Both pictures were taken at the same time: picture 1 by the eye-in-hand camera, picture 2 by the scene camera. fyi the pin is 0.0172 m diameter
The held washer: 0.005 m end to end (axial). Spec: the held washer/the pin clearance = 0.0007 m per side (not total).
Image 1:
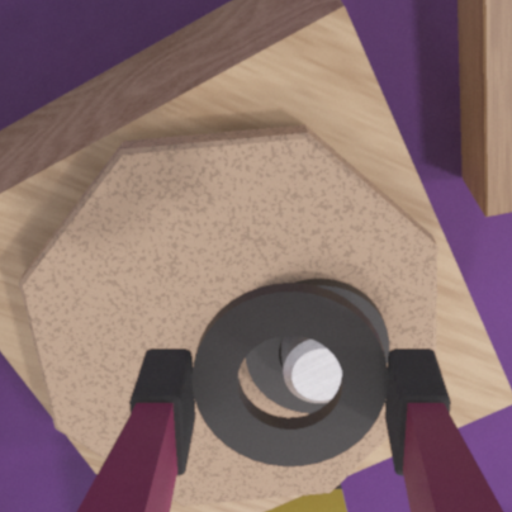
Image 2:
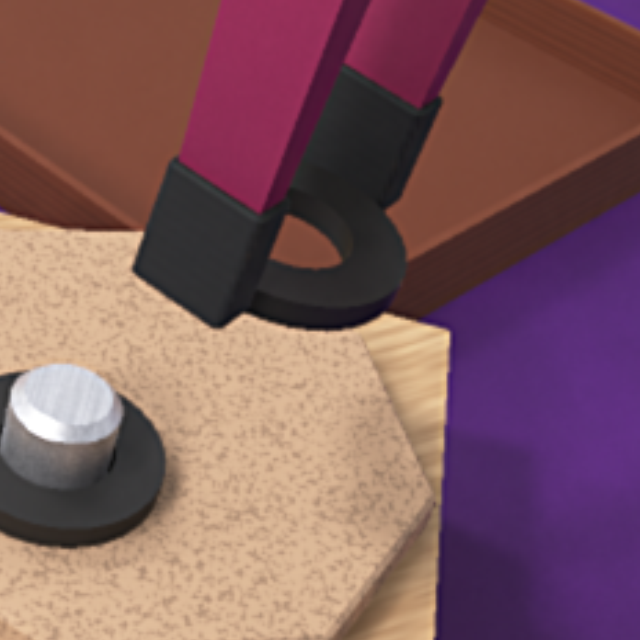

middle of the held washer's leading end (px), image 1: x=290, y=372
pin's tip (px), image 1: x=321, y=375
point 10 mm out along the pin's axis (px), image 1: x=325, y=397
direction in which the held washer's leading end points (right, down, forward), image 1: [0.00, -0.48, 0.88]
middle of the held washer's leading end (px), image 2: x=279, y=250
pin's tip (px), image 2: x=69, y=394
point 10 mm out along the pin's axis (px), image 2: x=80, y=344
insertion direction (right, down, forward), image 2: [-0.20, 0.80, 0.56]
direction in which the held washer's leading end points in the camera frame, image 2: [-0.28, 0.79, 0.54]
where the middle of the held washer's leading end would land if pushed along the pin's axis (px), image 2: x=220, y=442
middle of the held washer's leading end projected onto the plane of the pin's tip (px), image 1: x=280, y=286
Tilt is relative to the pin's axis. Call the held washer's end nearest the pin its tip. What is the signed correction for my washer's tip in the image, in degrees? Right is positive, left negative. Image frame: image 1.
-3°
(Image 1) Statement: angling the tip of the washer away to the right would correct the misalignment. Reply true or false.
false
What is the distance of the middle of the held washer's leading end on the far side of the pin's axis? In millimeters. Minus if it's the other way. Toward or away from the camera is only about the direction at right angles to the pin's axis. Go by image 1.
-23.1
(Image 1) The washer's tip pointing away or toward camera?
away
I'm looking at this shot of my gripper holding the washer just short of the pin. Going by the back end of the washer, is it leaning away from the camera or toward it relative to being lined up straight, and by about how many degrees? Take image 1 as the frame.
Toward the camera, 4°
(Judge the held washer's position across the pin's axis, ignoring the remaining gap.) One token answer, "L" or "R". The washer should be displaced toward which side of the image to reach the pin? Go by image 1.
R
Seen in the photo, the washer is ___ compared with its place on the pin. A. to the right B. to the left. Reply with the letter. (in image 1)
B
